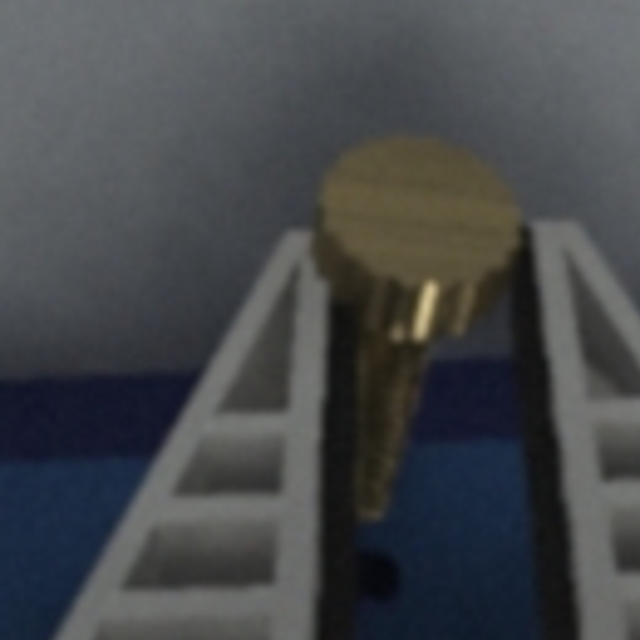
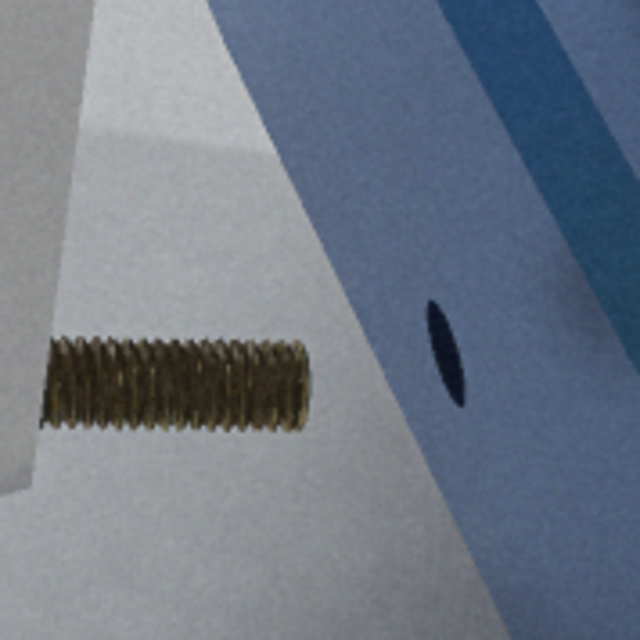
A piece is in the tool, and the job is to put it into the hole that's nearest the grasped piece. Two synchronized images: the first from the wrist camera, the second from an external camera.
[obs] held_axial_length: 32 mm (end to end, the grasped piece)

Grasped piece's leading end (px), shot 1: [353, 492]
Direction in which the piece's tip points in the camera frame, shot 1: [-0.16, 0.81, 0.57]

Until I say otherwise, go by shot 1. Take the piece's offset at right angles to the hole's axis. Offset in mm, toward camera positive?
0.7 mm

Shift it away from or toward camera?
Away
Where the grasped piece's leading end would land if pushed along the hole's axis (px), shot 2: [445, 345]
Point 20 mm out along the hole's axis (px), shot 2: [142, 441]
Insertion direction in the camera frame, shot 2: [0.93, -0.28, 0.23]
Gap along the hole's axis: 0.0096 m
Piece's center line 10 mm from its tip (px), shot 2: [141, 384]
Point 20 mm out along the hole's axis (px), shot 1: [345, 379]
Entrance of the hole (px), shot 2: [446, 353]
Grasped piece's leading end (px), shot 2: [301, 386]
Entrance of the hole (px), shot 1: [357, 580]
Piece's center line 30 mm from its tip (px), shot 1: [416, 230]

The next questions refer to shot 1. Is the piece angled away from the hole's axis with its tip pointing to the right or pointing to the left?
Left

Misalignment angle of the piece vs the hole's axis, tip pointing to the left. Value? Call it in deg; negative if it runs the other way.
11
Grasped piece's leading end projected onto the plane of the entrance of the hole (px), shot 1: [359, 586]

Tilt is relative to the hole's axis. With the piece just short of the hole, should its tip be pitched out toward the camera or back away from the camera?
Out toward the camera

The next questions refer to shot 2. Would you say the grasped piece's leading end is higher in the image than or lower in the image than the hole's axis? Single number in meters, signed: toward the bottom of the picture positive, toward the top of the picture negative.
-0.0005
